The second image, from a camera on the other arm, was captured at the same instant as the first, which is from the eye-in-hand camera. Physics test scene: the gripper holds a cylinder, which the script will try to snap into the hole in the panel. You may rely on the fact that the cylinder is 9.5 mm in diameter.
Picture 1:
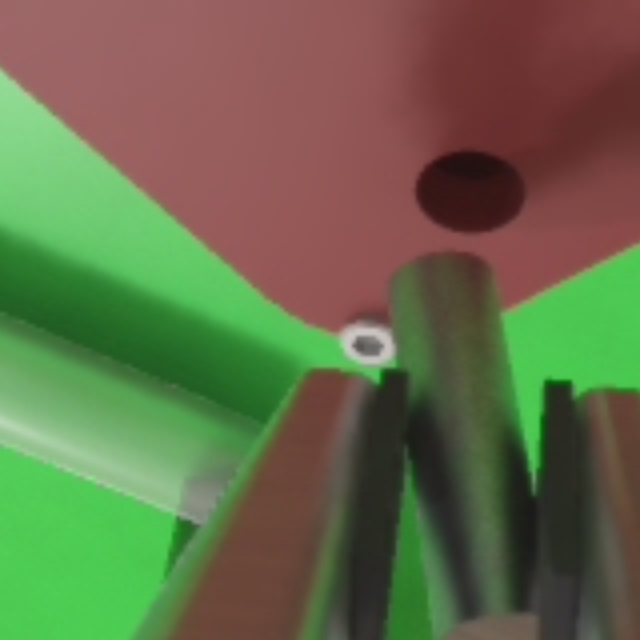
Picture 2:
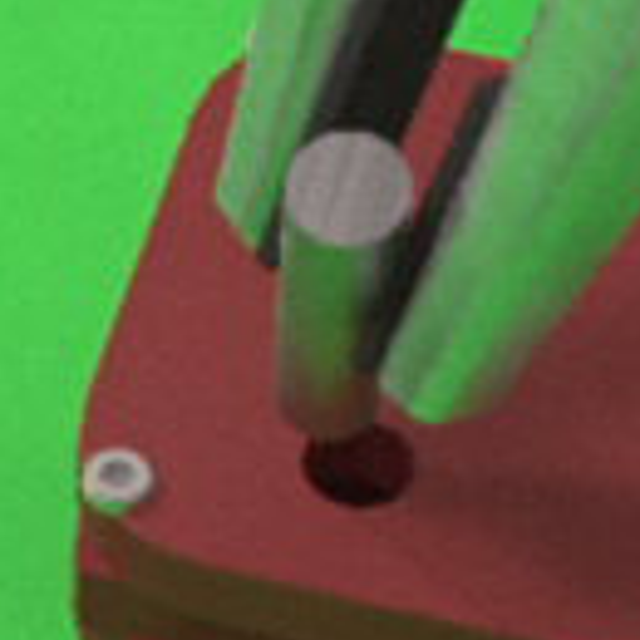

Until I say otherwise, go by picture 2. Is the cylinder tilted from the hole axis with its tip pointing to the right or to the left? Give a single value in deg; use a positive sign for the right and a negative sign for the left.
1

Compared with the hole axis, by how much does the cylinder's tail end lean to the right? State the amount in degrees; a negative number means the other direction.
-1

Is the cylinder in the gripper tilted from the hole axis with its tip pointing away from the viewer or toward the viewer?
Away

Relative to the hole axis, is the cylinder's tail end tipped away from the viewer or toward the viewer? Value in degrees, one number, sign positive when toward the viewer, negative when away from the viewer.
15
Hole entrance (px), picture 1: (469, 193)
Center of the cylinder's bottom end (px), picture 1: (439, 283)
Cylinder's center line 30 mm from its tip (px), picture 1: (491, 605)
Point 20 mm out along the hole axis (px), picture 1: (459, 356)
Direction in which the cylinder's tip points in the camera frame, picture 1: [-0.08, -0.80, 0.60]
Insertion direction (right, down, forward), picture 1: [0.12, -0.68, 0.73]
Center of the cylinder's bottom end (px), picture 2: (328, 388)
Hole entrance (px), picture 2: (358, 463)
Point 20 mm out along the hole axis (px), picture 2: (381, 299)
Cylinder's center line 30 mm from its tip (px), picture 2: (346, 208)
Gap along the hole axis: 9.0 mm
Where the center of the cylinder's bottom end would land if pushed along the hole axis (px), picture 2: (319, 460)
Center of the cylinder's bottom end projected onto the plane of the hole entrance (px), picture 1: (445, 213)
